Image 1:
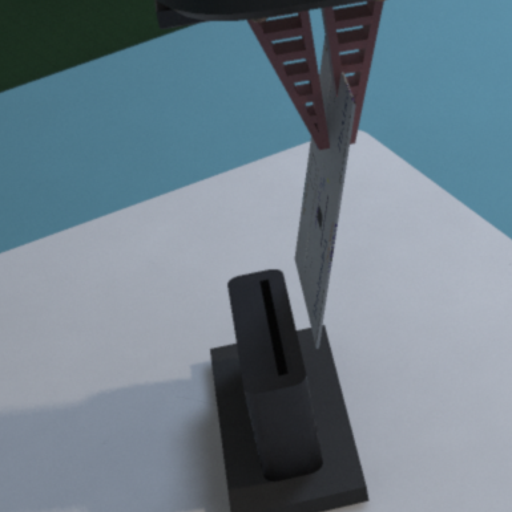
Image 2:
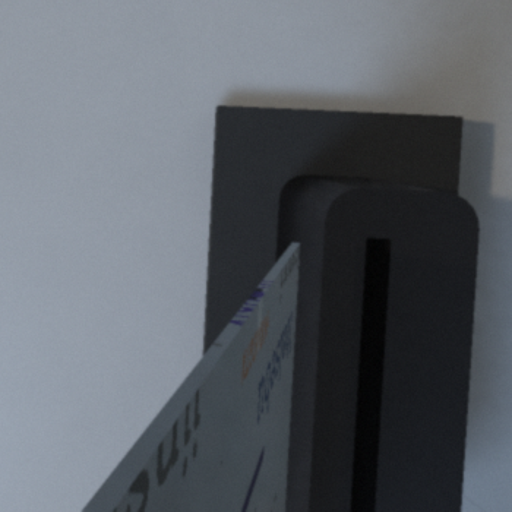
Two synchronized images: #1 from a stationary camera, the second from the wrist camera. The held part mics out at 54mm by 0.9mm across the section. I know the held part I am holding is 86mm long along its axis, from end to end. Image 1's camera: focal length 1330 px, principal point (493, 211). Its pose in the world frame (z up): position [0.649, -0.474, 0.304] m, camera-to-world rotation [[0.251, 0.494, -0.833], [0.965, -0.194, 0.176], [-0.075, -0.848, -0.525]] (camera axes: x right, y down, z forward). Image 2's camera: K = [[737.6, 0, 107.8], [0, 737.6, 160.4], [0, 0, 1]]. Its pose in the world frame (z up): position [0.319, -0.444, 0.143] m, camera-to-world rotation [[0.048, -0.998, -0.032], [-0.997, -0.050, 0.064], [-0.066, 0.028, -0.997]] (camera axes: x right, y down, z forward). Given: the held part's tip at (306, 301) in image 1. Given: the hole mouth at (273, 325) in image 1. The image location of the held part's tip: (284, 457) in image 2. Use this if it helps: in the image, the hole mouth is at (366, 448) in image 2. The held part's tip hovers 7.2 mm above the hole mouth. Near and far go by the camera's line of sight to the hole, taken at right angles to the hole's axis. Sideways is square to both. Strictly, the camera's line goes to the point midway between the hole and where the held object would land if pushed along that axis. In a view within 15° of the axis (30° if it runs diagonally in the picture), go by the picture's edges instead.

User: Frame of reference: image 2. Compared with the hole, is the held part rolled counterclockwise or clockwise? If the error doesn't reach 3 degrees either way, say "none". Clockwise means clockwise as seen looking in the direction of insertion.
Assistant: none
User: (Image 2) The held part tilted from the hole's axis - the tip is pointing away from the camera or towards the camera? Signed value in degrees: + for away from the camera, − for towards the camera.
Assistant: 8
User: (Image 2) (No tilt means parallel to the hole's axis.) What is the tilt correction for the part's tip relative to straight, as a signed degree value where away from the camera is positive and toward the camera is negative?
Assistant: -8°
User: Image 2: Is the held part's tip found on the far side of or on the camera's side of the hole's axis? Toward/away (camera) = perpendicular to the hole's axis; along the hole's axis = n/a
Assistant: Camera's side
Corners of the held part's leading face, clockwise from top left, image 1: (294, 261), (297, 261), (318, 346), (315, 346)
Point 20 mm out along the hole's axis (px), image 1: (263, 276)
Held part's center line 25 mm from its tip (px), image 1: (315, 237)
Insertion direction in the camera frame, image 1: [0.07, 0.85, 0.53]
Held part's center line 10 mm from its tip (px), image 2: (275, 492)
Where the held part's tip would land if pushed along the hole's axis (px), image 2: (275, 434)
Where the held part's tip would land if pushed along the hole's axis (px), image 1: (309, 319)
